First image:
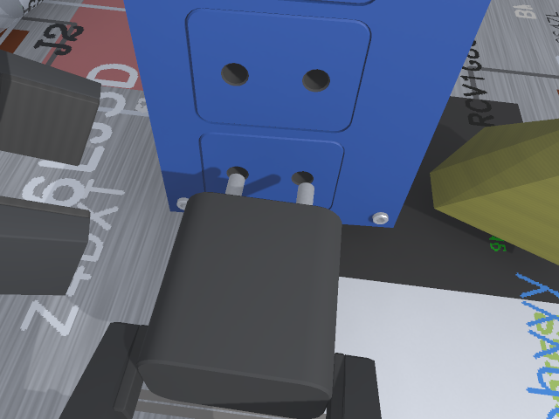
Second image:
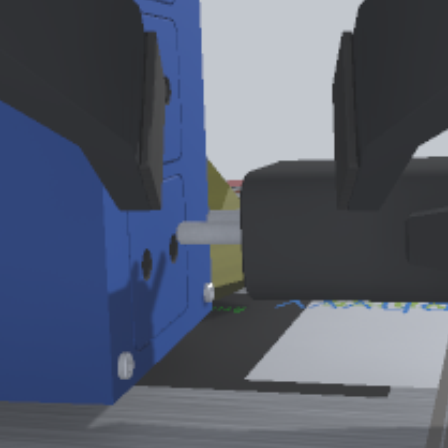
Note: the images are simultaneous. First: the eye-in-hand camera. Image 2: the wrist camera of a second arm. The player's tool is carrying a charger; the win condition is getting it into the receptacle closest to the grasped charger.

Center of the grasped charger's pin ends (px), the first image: [271, 182]
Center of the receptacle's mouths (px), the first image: [270, 176]
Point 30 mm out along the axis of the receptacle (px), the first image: [262, 265]
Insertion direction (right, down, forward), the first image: [0.06, -0.80, 0.60]
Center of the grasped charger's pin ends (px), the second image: [194, 226]
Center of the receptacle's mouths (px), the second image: [161, 256]
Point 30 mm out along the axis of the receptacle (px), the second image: [301, 256]
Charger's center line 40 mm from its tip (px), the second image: [385, 225]
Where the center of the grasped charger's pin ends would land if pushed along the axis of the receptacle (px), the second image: [160, 226]
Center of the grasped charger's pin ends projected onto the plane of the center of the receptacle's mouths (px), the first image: [273, 161]
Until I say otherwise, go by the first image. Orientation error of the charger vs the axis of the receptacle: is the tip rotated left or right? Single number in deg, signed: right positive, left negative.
4
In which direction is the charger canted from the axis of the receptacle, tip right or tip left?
Right
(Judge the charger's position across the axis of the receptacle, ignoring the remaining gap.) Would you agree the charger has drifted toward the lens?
Yes
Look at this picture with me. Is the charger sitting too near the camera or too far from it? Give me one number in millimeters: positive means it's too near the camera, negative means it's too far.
+6.3 mm
